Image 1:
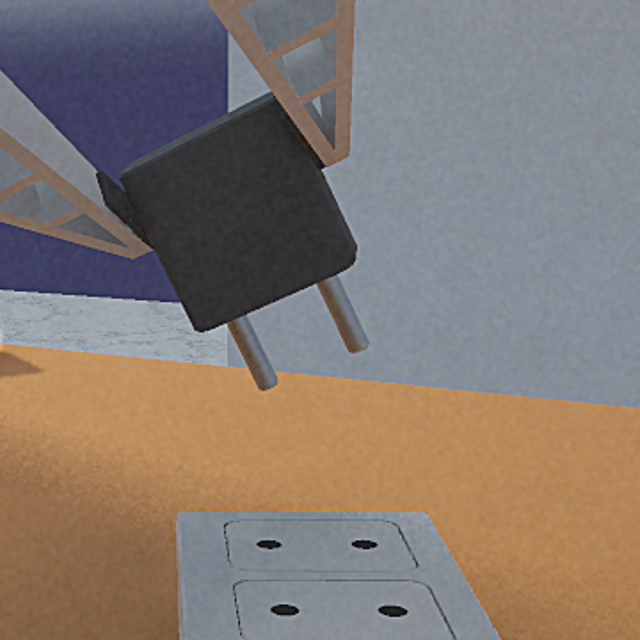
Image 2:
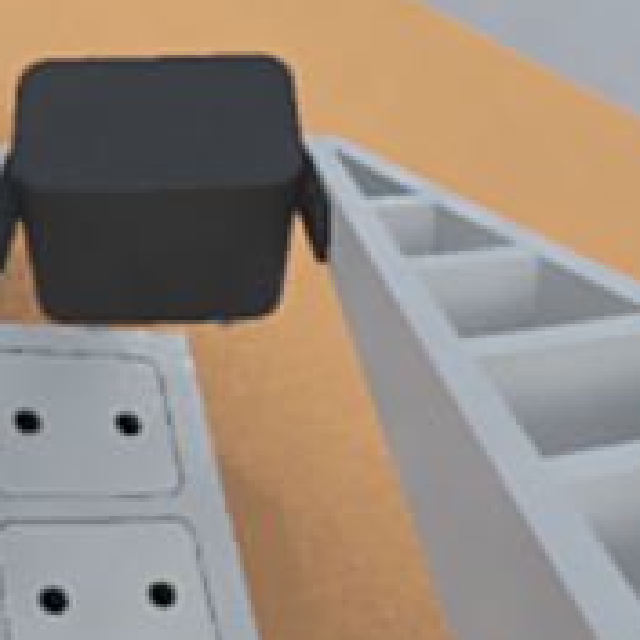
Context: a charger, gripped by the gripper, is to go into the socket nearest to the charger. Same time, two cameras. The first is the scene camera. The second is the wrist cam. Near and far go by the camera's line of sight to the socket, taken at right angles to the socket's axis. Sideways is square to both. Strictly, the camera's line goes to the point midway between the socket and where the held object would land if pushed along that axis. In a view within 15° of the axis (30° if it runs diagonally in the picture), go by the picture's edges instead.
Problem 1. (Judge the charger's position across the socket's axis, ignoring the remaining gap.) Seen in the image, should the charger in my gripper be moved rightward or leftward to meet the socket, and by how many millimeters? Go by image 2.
Rightward, 1.9 mm
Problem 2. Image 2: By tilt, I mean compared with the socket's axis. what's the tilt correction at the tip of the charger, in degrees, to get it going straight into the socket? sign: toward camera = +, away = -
+18.5°
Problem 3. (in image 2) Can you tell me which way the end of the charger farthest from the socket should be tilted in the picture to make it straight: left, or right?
Right
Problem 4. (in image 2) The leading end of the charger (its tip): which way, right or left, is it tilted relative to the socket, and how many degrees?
Right, 17.6°
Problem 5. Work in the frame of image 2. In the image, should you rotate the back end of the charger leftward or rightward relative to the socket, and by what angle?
Rightward, 17.6°
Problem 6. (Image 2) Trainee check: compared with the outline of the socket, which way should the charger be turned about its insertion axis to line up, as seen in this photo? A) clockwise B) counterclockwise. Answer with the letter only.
B
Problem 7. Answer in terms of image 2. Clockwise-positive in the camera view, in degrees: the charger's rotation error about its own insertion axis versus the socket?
9.4°
